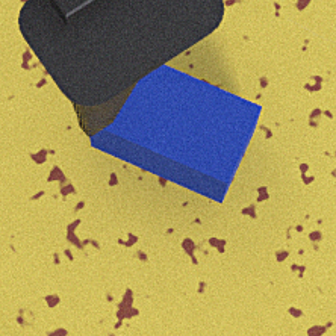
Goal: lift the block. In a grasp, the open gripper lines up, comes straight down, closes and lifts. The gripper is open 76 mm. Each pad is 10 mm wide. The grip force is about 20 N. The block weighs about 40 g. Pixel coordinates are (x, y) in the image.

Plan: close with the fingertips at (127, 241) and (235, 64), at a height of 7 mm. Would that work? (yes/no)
yes
